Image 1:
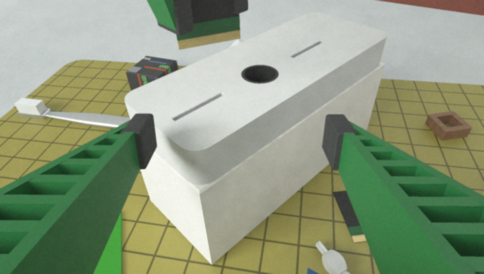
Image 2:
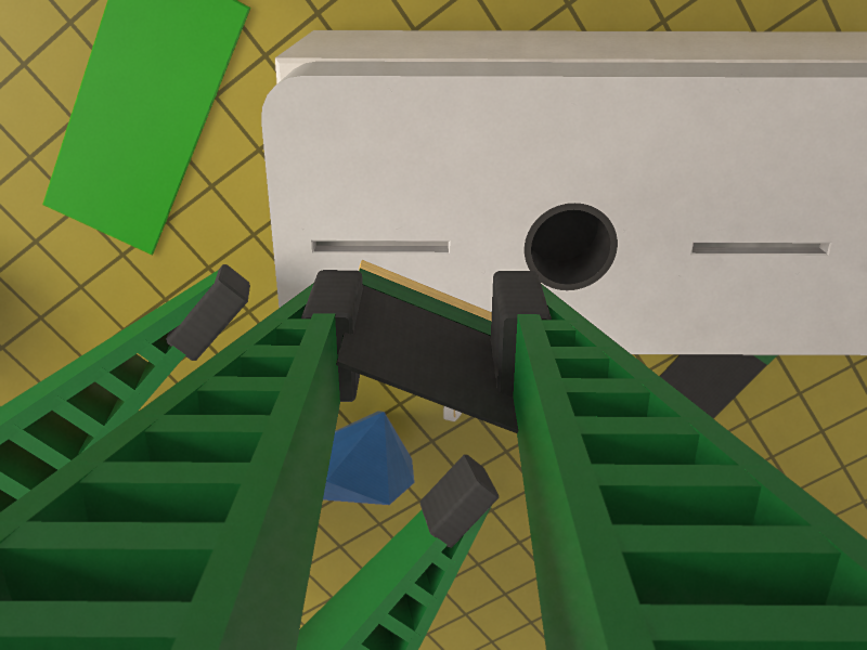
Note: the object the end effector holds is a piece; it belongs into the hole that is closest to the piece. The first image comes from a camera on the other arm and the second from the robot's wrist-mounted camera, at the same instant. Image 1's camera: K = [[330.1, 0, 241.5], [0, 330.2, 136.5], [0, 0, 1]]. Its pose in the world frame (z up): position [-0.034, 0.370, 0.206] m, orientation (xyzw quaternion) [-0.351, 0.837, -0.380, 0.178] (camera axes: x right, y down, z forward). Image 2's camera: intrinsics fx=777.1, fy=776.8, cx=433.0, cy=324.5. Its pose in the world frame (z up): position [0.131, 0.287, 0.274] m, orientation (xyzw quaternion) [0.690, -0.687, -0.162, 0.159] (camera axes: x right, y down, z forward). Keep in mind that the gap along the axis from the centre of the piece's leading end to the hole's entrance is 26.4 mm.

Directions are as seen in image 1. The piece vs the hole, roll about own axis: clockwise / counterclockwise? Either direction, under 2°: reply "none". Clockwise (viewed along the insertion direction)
Clockwise
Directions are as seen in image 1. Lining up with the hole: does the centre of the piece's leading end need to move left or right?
Left
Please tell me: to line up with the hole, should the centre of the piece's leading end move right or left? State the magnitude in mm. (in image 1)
Left, 8.1 mm
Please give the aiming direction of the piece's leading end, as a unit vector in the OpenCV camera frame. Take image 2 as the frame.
[0.01, -0.44, 0.90]
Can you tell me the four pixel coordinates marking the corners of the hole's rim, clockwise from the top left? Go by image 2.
[312, 241], [448, 242], [448, 252], [313, 252]
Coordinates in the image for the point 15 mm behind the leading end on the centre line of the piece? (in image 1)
[206, 8]
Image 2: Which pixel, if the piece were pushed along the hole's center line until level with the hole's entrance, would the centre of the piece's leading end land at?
[432, 240]
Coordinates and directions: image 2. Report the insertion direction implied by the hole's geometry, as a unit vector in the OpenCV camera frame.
[0.01, -0.44, 0.90]
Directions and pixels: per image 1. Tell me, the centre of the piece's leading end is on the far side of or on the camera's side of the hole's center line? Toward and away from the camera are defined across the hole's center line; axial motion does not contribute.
Far side
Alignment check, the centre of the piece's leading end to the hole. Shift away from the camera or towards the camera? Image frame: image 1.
Towards
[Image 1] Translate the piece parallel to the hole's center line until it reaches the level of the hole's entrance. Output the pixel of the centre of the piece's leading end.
[215, 95]
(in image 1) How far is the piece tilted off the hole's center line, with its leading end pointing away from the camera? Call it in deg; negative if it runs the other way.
0
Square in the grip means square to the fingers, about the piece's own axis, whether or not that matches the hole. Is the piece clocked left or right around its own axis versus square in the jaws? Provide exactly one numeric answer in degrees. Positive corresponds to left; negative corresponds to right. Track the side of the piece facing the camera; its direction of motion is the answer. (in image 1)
24
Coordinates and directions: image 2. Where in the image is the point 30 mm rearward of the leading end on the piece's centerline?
[429, 372]
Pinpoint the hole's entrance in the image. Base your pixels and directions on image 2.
[380, 247]
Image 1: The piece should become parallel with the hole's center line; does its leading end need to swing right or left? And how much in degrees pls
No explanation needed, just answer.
0°
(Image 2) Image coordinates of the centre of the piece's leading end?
[431, 290]
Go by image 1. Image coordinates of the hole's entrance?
[199, 105]
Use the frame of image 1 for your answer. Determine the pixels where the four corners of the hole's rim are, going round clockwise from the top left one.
[171, 118], [221, 92], [224, 94], [175, 120]
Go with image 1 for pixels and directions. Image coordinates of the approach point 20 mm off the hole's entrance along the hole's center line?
[193, 67]
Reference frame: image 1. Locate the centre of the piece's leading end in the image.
[210, 43]
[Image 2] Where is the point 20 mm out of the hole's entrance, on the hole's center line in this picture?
[373, 284]
